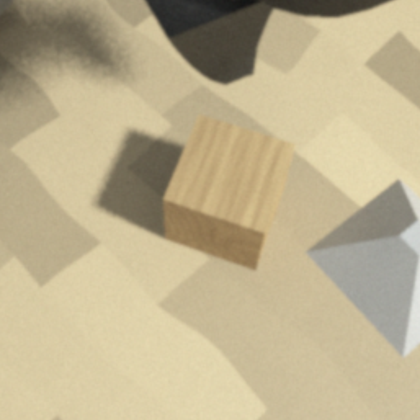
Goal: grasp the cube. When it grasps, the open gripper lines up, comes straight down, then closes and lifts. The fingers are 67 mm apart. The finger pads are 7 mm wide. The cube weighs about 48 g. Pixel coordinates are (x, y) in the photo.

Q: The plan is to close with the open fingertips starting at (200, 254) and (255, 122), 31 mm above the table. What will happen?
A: It's held firmly, and lifts cleanly.
